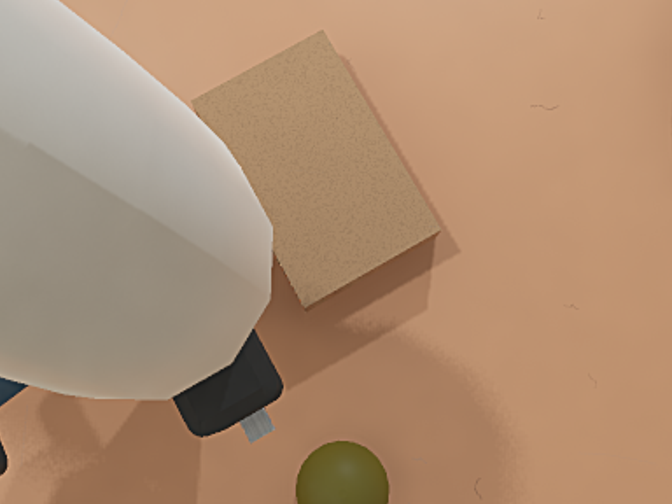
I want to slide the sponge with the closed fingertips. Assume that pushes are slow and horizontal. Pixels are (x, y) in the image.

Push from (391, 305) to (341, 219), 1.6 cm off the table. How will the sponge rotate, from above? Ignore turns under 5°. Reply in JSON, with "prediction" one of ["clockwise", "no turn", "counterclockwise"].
{"prediction": "no turn"}
